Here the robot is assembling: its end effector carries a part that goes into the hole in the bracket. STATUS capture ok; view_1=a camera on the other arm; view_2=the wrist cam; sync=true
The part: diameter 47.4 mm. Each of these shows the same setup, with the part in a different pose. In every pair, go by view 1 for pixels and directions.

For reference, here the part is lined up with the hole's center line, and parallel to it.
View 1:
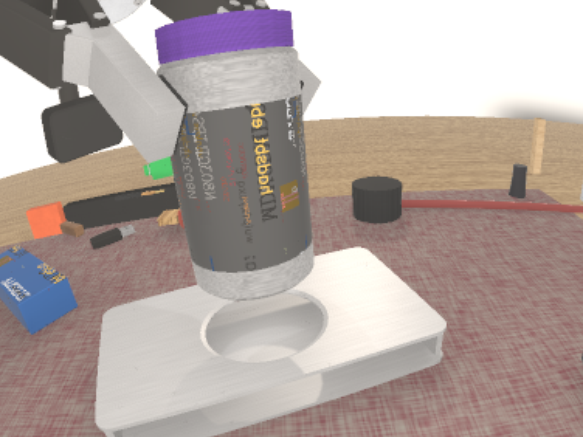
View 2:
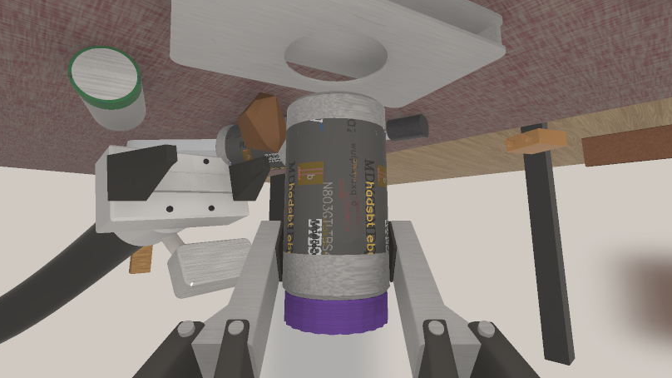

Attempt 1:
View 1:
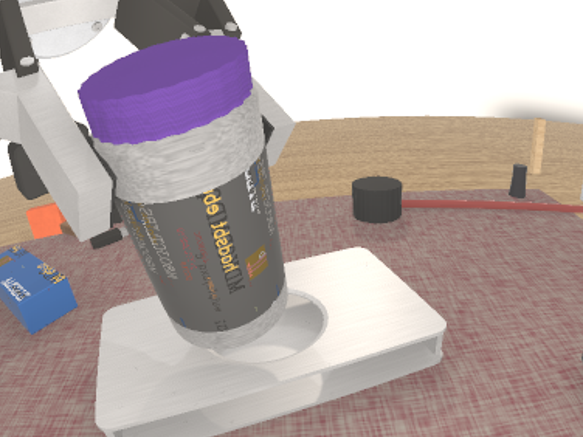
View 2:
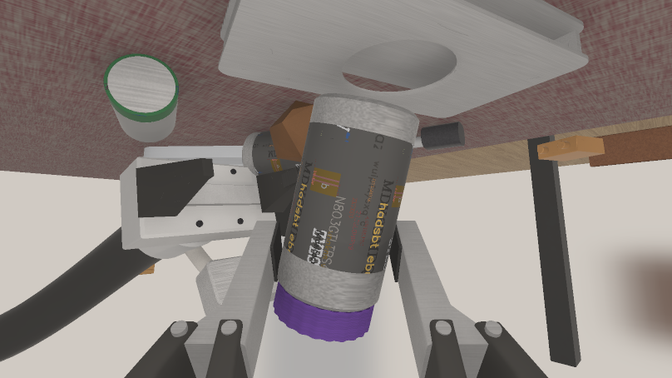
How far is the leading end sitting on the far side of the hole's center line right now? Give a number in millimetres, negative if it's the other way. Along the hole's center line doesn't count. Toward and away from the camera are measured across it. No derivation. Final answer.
-7
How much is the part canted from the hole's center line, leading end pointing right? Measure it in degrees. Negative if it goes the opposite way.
4
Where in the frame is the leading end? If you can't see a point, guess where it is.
(228, 302)
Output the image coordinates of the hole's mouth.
(263, 321)
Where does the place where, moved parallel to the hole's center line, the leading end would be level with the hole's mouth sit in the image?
(236, 336)
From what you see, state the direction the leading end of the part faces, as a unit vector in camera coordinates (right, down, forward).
[0.04, 0.61, 0.79]

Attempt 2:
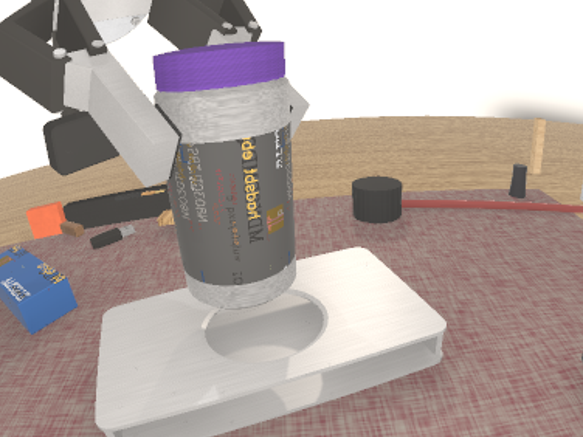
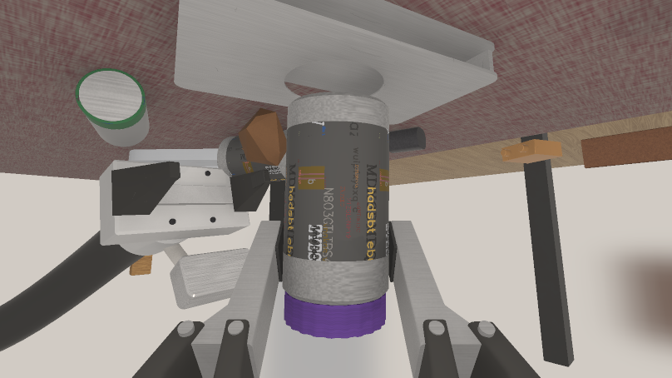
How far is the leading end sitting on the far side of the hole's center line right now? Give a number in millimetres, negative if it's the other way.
12
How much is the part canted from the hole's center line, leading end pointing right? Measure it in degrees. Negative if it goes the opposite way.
-2
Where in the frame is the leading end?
(242, 278)
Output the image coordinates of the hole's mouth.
(263, 321)
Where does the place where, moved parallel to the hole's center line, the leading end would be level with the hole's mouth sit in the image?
(247, 309)
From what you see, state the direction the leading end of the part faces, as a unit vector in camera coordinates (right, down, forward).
[0.00, 0.78, 0.63]

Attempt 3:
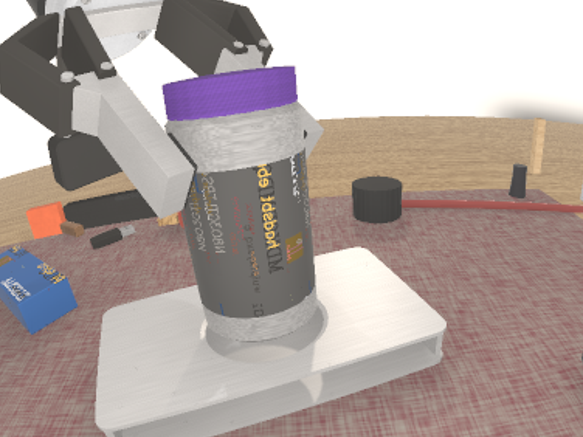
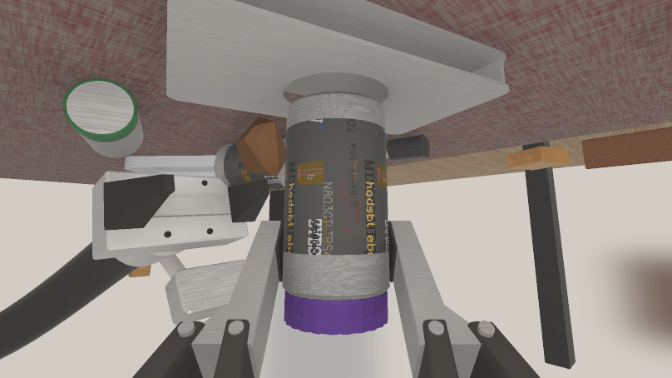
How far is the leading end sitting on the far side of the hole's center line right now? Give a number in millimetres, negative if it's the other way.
0
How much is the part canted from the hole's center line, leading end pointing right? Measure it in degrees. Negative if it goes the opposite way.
0
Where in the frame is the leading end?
(261, 310)
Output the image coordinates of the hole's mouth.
(263, 321)
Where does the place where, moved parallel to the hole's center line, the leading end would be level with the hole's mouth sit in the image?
(263, 321)
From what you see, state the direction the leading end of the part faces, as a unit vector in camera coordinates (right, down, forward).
[0.06, 0.82, 0.57]

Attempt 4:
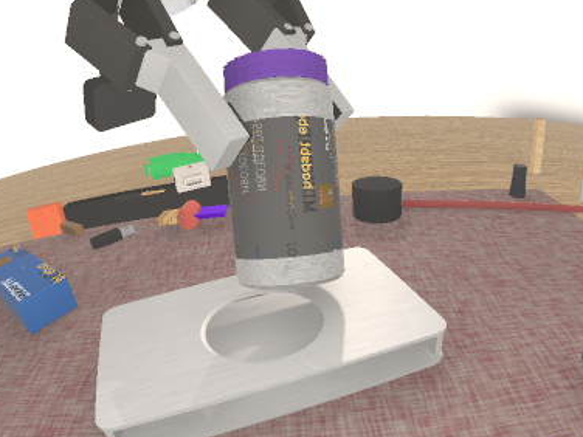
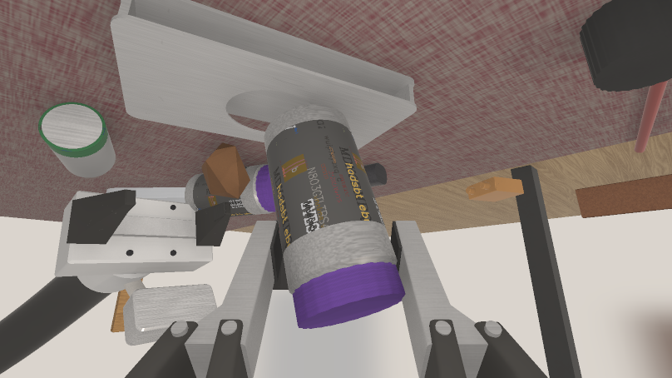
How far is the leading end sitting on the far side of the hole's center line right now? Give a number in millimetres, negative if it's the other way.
14
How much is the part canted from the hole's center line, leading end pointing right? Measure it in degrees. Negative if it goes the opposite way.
-2
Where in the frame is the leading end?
(291, 279)
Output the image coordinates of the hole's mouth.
(263, 321)
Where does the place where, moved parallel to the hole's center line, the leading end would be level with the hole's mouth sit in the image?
(293, 300)
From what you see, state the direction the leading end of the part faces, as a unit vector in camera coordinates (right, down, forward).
[0.07, 0.96, 0.26]

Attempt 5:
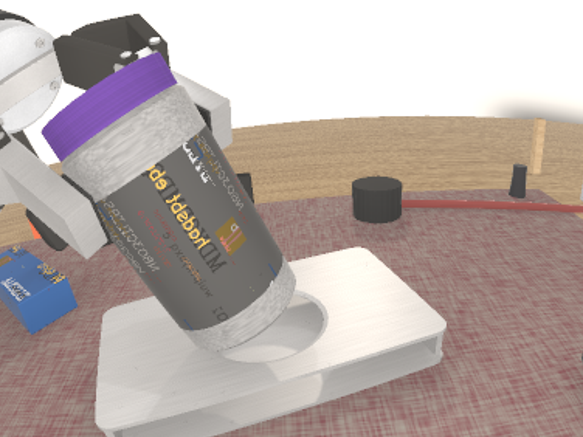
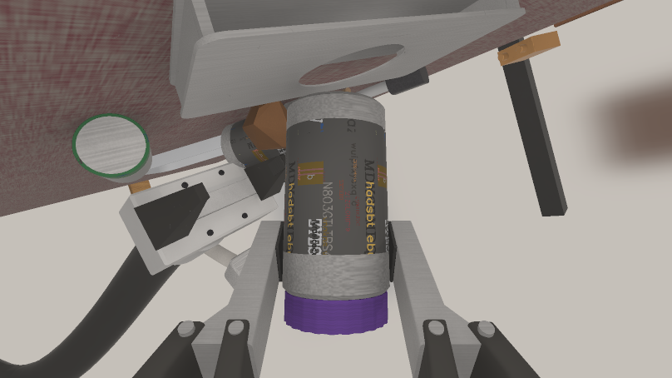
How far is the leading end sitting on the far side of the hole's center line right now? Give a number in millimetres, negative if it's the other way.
-11
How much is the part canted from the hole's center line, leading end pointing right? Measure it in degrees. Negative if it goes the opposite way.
21
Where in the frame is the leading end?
(243, 308)
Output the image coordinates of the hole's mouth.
(263, 321)
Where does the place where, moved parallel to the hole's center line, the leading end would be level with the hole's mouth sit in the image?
(249, 339)
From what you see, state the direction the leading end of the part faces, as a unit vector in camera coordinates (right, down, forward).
[0.41, 0.71, 0.58]
